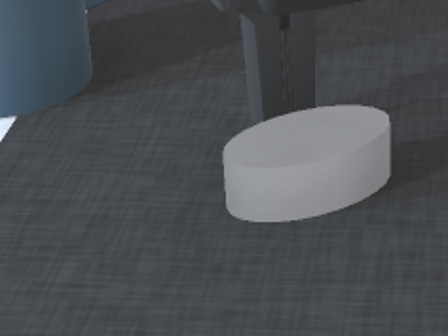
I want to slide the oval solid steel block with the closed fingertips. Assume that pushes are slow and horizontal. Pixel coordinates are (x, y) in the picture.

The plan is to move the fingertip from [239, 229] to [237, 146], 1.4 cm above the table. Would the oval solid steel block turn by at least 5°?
Yes.
